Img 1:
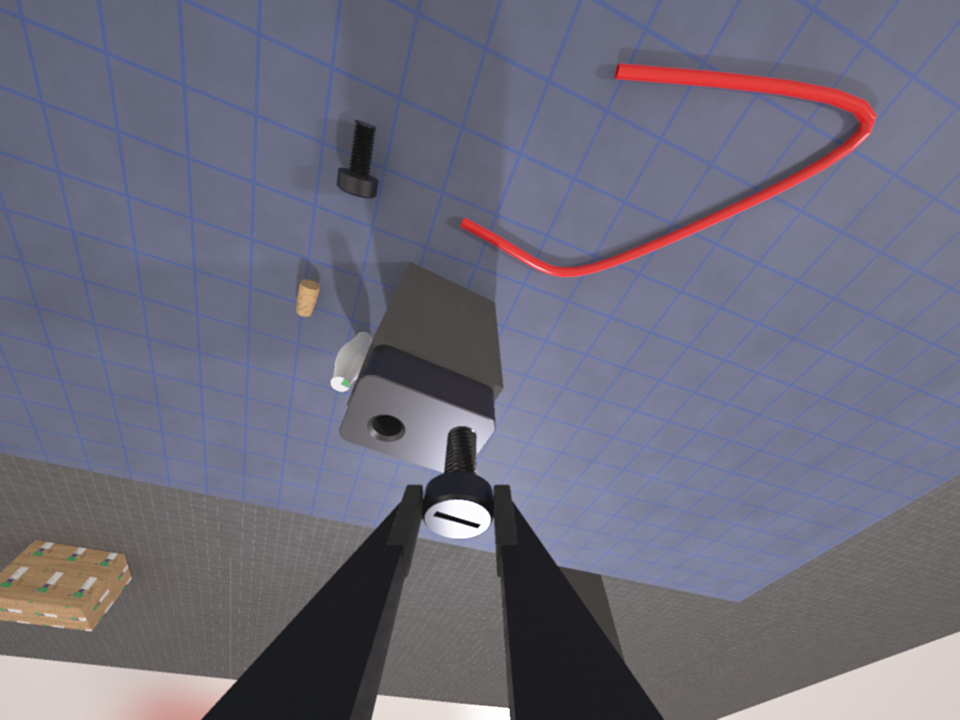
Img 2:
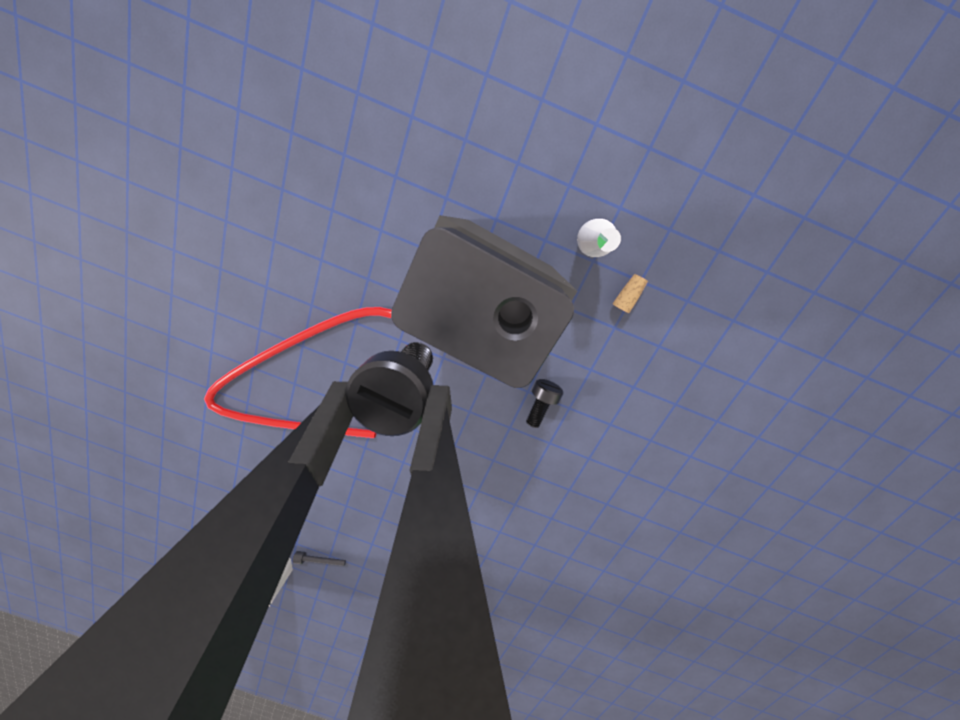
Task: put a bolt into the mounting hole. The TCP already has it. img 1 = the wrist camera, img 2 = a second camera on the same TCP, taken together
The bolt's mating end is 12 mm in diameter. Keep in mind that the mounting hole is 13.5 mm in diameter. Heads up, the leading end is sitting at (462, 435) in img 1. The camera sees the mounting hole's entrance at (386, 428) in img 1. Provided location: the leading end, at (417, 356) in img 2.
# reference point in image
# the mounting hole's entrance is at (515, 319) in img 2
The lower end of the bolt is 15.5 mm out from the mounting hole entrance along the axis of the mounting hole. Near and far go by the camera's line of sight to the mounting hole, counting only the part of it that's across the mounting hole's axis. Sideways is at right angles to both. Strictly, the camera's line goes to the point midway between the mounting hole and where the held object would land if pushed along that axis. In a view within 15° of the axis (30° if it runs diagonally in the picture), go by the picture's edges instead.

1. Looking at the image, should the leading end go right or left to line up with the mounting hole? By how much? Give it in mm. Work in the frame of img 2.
Right, 28.6 mm
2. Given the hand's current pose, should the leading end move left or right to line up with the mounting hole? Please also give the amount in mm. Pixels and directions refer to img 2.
Right, 28.6 mm
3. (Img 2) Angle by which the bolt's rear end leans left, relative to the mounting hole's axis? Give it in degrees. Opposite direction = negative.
0
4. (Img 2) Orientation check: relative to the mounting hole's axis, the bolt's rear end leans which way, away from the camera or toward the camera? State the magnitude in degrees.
0°
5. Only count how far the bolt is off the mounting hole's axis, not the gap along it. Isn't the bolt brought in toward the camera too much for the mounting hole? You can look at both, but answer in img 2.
No
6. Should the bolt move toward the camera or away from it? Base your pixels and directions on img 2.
toward
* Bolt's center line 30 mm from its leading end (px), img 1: (458, 503)
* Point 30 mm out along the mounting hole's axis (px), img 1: (369, 485)
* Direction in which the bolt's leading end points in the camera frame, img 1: [0.00, -0.56, 0.83]
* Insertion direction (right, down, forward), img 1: [-0.01, -0.55, 0.83]
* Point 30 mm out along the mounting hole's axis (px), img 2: (516, 342)
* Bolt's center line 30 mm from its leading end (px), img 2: (391, 392)
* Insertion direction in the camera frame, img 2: [0.09, -0.35, 0.93]
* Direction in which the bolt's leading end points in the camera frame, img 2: [0.08, -0.35, 0.93]
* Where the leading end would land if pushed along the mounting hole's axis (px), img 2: (427, 343)
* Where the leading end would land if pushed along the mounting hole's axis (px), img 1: (463, 409)
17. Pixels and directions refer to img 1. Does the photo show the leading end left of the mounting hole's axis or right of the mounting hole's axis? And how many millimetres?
Right, 31.8 mm
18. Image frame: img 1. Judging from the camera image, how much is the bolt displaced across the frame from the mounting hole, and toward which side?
31.8 mm toward the right
